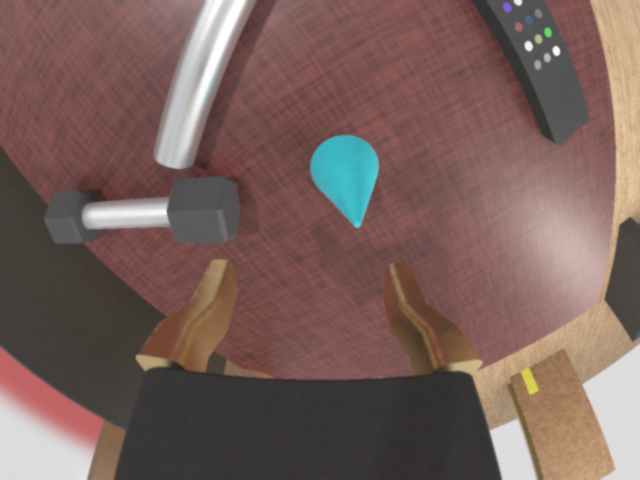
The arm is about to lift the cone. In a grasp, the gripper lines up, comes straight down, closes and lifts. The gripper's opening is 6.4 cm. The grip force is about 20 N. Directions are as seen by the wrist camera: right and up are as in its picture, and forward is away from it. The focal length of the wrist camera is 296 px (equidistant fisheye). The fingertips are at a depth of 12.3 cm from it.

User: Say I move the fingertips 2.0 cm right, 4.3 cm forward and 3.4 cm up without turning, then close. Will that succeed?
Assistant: Yes.
